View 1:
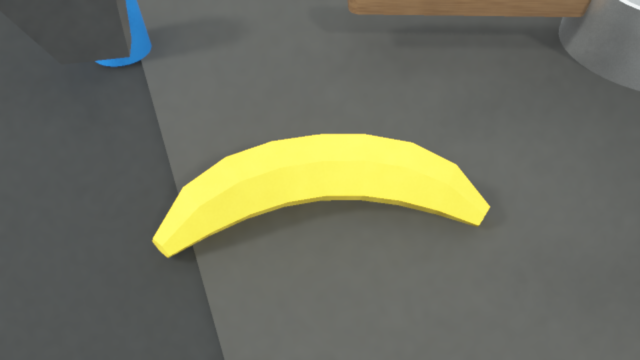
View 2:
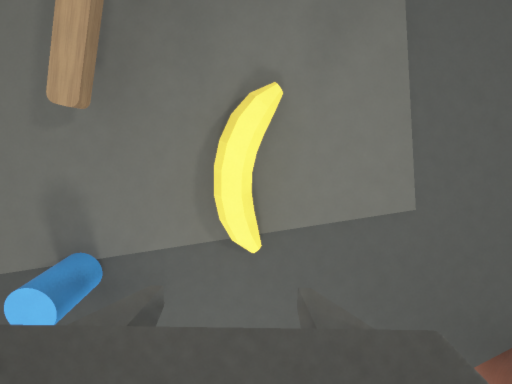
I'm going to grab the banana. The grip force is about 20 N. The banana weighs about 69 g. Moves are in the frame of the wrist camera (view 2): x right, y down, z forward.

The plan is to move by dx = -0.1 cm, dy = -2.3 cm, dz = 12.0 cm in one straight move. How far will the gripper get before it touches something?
About 11.0 cm

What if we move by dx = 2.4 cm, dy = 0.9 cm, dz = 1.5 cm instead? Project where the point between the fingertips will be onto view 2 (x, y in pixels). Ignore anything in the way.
[274, 303]

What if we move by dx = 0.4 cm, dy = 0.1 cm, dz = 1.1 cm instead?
[240, 291]

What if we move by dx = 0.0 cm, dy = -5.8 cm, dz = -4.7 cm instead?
[218, 184]

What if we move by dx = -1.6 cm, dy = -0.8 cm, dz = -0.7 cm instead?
[197, 285]
